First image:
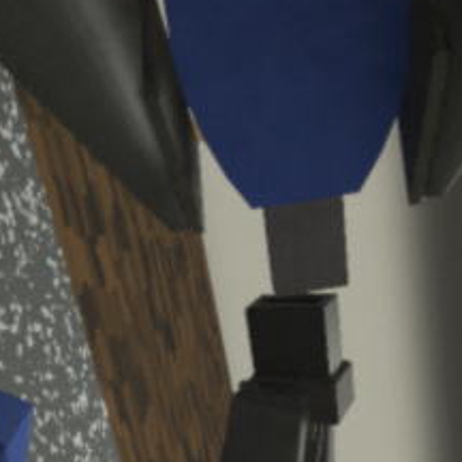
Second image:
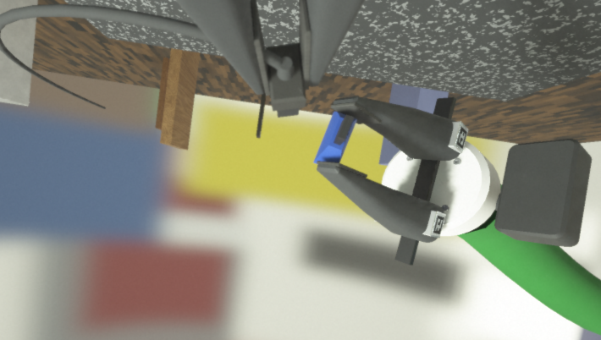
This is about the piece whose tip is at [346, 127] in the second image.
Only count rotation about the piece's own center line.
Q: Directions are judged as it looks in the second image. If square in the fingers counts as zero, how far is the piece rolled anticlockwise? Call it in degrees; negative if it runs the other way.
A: -7
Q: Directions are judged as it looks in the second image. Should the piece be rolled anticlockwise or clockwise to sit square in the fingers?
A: Anticlockwise
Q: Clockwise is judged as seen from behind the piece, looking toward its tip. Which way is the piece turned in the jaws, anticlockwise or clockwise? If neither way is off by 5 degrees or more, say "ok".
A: Anticlockwise
